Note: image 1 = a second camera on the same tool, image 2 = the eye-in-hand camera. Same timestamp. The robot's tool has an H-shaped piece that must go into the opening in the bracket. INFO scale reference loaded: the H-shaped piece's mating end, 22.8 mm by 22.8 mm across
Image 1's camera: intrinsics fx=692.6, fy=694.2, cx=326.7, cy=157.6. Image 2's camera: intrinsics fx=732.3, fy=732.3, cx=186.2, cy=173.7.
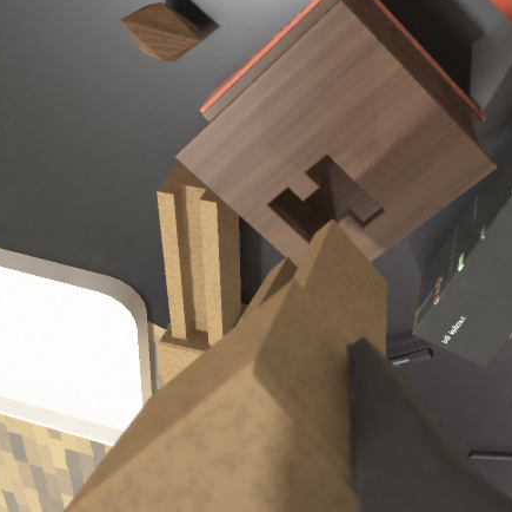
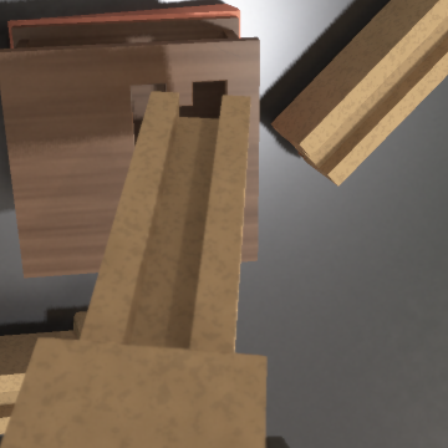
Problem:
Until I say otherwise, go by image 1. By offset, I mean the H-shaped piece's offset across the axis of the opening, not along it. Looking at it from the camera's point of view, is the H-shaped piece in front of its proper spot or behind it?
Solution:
behind

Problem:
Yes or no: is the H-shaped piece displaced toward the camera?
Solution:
No

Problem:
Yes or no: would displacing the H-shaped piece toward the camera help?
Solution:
Yes

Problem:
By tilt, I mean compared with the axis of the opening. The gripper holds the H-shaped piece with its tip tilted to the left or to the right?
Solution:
The tip is tilted to the right.

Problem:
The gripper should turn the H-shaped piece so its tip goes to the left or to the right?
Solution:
So the tip goes to the left.

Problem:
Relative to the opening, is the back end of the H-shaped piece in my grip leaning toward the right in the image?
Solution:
No

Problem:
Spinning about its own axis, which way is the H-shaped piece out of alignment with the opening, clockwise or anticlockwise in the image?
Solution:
It's out clockwise.

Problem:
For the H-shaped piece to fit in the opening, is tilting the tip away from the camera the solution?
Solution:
No

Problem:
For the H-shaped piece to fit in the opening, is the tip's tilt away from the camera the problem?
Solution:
Yes

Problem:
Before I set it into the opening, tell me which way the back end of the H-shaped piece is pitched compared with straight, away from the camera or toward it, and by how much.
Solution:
Toward the camera by 18°

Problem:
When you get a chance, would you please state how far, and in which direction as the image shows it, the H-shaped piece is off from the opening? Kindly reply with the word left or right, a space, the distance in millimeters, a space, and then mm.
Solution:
right 3.7 mm
